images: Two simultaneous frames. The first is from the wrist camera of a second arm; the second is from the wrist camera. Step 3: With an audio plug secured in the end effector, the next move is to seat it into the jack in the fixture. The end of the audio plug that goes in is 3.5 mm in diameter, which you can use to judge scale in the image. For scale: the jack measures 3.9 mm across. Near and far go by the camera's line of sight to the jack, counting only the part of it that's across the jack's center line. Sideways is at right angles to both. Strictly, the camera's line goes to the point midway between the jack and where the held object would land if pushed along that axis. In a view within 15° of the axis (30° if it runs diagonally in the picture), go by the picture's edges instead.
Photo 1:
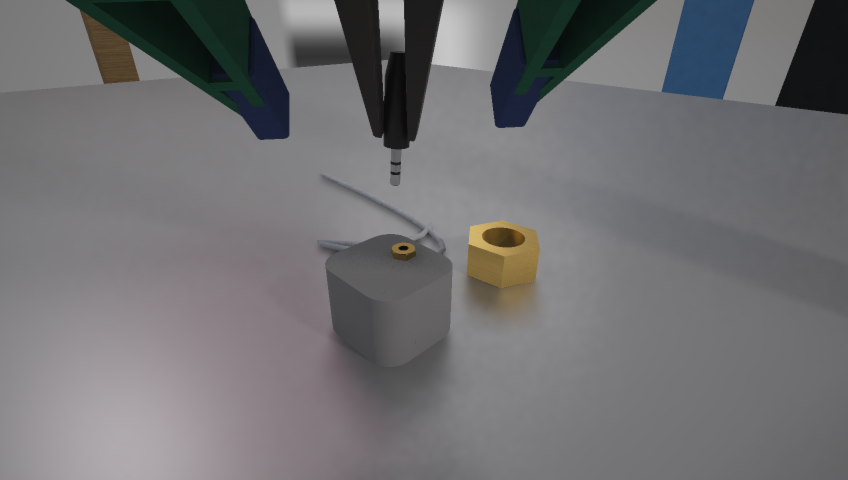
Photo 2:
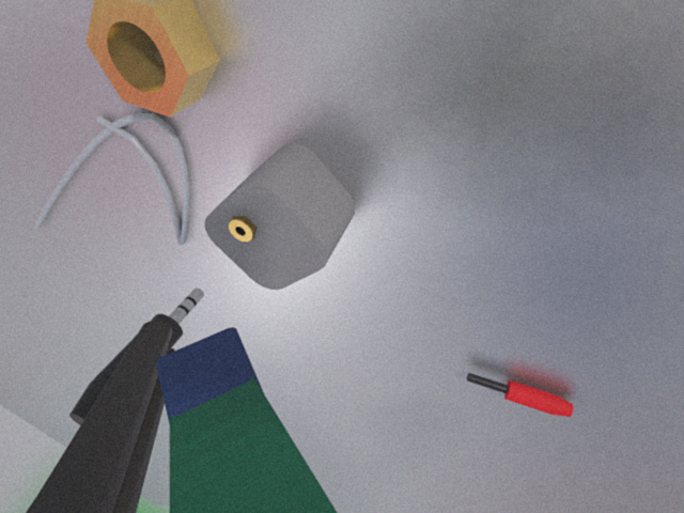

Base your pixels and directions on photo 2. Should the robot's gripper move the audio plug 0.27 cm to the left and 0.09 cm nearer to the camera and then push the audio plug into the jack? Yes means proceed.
No. Tilt the audio plug's rear end 3 deg further from the camera, pivoting on its tip. Then make that move, and slide it straight in.
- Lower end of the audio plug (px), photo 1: (395, 184)
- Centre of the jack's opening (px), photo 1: (403, 248)
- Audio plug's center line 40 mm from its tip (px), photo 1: (399, 61)
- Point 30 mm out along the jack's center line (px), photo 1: (401, 173)
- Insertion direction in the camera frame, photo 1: [0.00, 0.88, 0.47]
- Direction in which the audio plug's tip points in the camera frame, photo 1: [-0.06, 0.88, 0.48]
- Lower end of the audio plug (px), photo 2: (199, 291)
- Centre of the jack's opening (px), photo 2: (240, 231)
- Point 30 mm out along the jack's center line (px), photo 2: (185, 293)
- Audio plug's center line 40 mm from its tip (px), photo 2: (91, 410)
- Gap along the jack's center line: 2.63 cm
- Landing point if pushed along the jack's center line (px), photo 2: (245, 237)
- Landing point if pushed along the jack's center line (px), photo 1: (396, 250)
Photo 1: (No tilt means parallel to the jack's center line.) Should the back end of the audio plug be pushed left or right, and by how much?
Left, 3°
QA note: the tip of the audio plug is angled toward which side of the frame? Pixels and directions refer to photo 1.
Left
